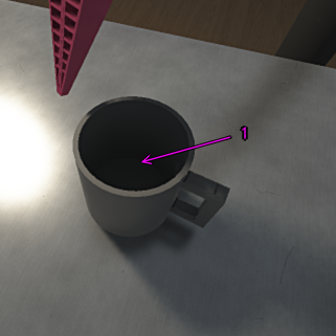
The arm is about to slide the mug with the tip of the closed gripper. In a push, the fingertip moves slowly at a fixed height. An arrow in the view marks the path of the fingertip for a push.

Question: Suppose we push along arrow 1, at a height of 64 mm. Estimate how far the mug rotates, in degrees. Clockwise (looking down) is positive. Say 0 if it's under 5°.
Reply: 0
